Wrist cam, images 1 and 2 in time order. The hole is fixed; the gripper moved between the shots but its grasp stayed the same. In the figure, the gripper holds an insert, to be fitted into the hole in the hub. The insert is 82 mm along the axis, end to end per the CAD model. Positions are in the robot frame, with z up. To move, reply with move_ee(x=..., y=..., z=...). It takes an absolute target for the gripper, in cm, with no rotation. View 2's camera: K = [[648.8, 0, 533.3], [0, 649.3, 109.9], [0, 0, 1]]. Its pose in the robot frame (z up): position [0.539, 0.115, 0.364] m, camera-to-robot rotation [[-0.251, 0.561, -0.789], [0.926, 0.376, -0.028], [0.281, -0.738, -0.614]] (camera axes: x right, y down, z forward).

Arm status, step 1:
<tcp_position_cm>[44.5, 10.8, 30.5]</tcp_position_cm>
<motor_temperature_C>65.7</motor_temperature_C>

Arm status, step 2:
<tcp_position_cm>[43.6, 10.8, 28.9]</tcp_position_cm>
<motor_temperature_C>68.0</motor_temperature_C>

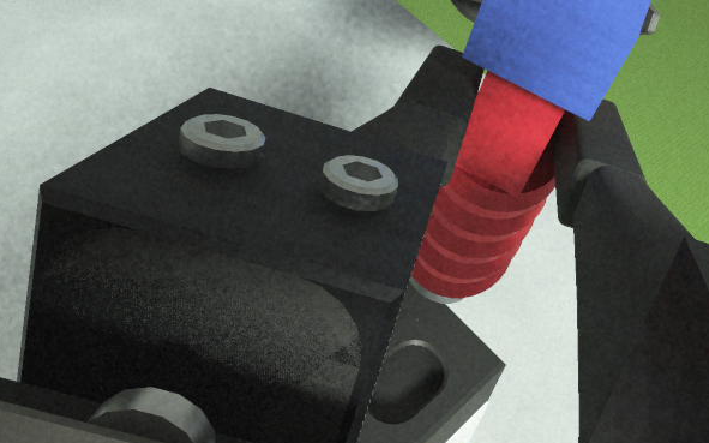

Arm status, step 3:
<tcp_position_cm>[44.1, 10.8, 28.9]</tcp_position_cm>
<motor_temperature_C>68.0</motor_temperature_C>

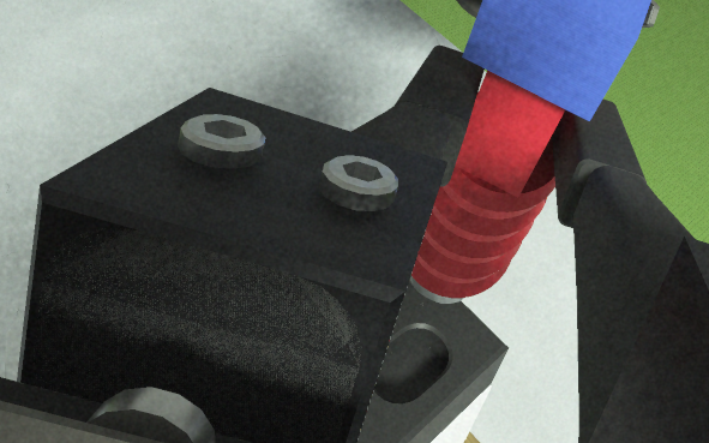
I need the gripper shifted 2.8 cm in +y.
move_ee(x=44.1, y=13.6, z=28.9)

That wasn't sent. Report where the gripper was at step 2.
[43.6, 10.8, 28.9]
